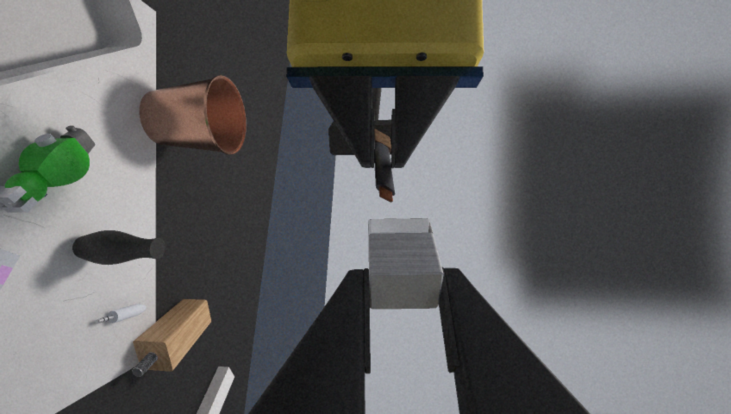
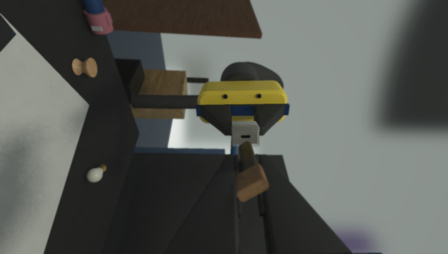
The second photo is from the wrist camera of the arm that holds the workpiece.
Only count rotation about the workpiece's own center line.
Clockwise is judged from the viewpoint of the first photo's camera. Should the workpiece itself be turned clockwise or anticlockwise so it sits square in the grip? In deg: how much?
31° anticlockwise

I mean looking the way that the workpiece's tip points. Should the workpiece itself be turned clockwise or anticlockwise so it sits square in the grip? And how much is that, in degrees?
31° clockwise
